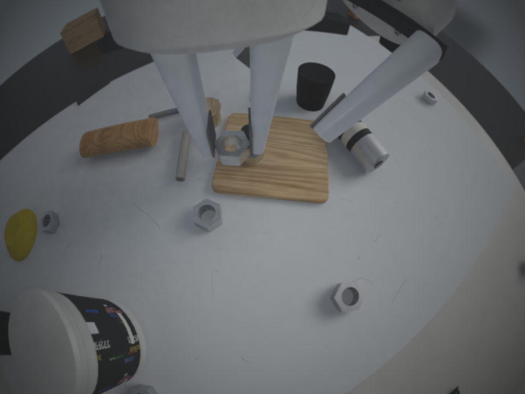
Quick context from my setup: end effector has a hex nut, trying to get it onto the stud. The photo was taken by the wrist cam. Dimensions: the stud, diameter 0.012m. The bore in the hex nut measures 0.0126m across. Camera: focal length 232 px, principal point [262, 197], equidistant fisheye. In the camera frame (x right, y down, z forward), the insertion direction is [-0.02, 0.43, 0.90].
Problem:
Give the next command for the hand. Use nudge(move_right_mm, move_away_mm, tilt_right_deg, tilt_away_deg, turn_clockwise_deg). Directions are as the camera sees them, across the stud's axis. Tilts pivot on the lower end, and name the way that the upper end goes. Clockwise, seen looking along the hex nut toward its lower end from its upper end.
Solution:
nudge(11.5, 20.9, 2, 1, 0)
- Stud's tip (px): [249, 129]
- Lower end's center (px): [233, 152]
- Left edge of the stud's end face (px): [240, 130]
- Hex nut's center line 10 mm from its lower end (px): [231, 143]
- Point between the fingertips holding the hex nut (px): [232, 145]
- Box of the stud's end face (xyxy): [240, 123, 257, 136]
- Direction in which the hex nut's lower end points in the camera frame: [0.00, 0.41, 0.91]
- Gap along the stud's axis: 2.9 mm
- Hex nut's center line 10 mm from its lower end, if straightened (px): [232, 142]
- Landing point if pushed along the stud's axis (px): [234, 155]
